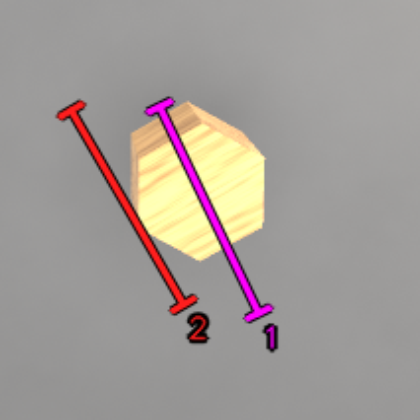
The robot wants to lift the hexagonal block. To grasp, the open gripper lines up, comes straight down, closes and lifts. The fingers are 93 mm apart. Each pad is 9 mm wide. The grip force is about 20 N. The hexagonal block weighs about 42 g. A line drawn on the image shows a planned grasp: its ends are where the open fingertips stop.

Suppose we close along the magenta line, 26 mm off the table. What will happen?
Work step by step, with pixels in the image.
Open fingertips: [159, 106] and [258, 313]
Way in: clear.
The fingers overlap it by 13 mm from their tips.
Width at the pads: 45 mm
Once gripped, the pads press on it head-on.
Weight: about 42 g
Center of mass: [193, 177], 1 mm horizontally from the middle of where it's gripped
The pads can hold that.
Answer: It's held firmly, and lifts cleanly.
